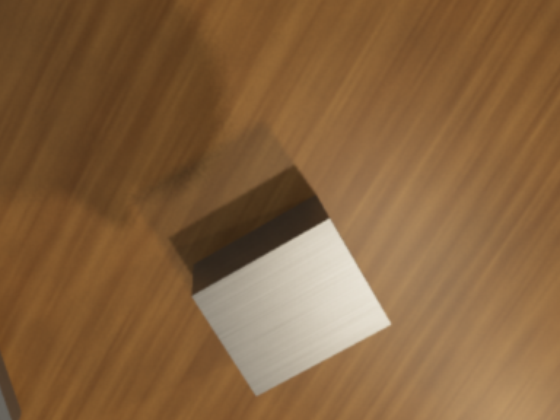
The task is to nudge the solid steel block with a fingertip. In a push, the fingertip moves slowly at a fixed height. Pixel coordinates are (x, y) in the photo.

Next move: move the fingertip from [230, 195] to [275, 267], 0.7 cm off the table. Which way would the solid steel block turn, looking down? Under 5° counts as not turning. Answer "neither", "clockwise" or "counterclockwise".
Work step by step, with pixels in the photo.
In the photo, it goes mostly down.
The center of mass is at [287, 292]. Projected to the push's height, it's at [284, 283].
The push's line passes through the center of mass.
Pushing down, through the center of mass, slides it with almost no turn.
Answer: neither
